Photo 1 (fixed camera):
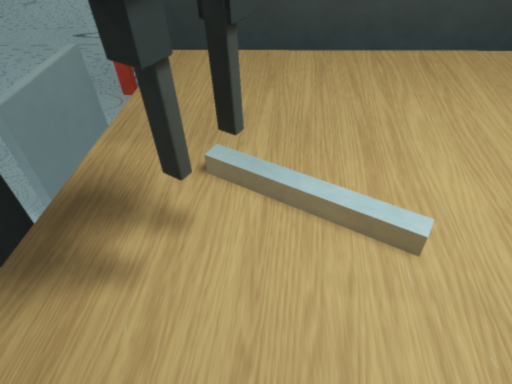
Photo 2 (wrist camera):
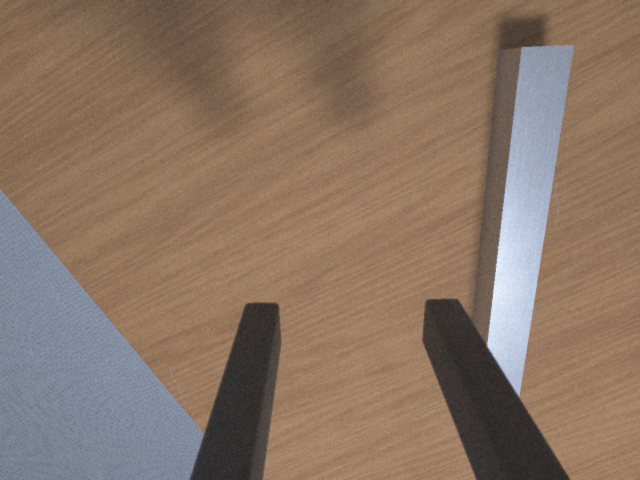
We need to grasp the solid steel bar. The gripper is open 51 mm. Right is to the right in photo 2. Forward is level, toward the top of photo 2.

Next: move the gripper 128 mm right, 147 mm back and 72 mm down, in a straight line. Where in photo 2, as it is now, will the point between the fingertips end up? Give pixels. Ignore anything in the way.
(537, 459)

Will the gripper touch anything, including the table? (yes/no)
no

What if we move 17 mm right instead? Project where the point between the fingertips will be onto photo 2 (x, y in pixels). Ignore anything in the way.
(399, 322)

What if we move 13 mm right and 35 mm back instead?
(383, 401)
